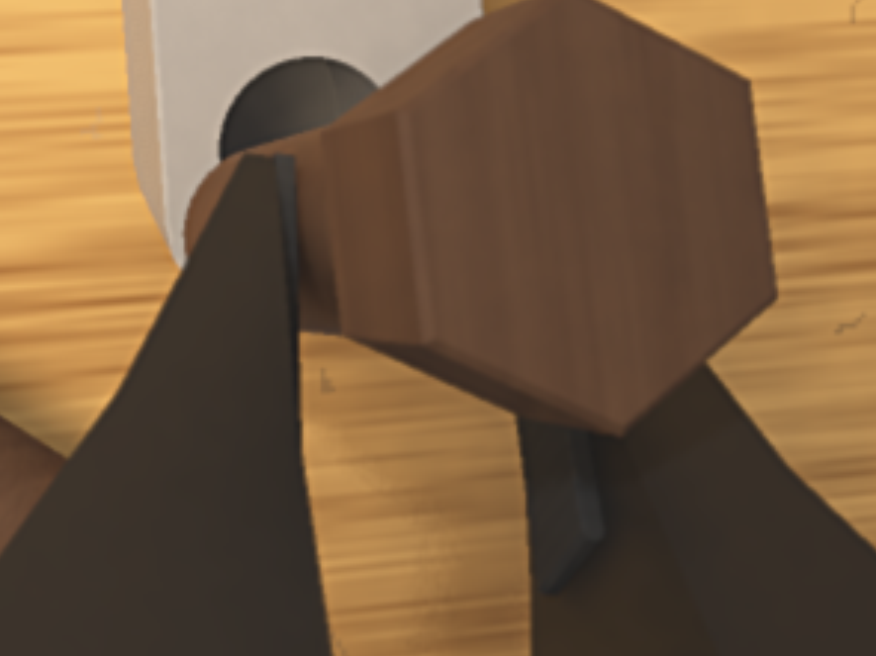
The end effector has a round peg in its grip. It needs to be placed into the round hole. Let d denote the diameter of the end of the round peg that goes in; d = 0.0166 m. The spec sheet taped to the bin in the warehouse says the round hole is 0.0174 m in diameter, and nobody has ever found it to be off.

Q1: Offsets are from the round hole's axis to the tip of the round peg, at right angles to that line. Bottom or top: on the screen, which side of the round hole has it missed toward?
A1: bottom
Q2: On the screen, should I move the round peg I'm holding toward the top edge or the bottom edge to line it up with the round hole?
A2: top
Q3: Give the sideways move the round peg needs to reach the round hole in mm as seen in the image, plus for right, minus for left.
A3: +4.7 mm
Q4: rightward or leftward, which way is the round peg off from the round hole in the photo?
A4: leftward
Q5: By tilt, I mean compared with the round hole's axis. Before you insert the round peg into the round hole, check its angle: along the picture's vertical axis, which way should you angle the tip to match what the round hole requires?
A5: Up
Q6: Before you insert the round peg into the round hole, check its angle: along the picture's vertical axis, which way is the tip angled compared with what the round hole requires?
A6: Down
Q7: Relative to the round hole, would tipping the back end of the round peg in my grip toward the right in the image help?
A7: No
